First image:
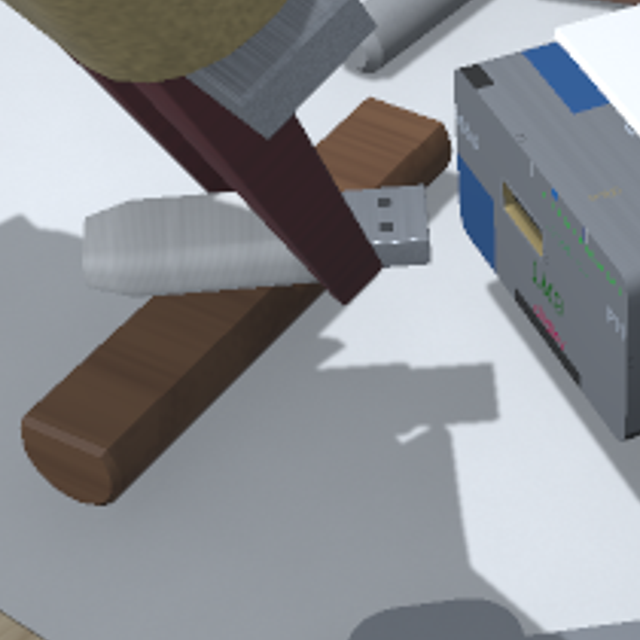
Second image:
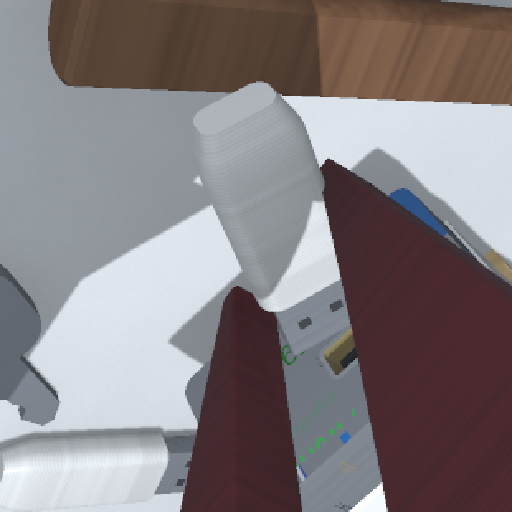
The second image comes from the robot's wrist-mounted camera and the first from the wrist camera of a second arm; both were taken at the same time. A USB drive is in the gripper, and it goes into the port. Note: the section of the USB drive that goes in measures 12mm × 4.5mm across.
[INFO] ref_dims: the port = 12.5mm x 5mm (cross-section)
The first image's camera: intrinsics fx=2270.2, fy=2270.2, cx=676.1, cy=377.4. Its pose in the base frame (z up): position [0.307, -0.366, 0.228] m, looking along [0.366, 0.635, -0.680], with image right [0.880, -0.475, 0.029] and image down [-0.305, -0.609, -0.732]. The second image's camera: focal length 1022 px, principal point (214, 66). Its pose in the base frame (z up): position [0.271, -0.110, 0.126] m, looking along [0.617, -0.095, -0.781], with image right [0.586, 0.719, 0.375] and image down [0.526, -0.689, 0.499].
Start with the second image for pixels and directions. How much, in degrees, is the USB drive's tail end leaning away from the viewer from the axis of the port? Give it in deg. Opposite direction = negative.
-5

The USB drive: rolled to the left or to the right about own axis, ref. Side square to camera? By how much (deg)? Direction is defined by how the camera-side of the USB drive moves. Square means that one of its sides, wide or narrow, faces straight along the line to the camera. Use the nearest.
right, 9 deg

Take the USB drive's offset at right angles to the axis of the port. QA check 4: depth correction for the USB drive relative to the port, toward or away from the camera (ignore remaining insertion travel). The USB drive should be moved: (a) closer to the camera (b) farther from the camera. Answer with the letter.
b

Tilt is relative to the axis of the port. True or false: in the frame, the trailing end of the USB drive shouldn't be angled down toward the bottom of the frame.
False

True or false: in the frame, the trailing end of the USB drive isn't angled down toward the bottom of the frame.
True

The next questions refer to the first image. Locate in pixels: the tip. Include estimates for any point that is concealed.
(428, 223)

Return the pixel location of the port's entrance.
(522, 218)

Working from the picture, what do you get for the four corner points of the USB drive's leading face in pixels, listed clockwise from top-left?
(424, 183), (427, 209), (432, 264), (429, 239)

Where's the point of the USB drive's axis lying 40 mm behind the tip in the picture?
(130, 248)

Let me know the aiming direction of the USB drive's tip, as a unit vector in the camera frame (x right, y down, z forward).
[0.99, -0.09, 0.10]

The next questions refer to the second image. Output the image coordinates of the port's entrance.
(357, 339)

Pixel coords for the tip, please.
(323, 327)

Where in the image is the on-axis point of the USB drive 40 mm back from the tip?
(247, 140)

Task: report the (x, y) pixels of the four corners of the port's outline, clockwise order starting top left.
(322, 354), (377, 303), (393, 324), (336, 376)

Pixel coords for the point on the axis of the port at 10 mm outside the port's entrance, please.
(325, 316)

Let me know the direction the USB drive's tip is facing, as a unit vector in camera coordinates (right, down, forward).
[0.30, 0.75, 0.59]

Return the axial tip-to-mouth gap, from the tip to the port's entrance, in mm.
14.2 mm

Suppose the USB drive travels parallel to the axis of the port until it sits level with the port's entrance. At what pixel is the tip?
(369, 359)

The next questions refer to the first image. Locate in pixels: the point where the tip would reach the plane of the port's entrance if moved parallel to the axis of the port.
(522, 195)
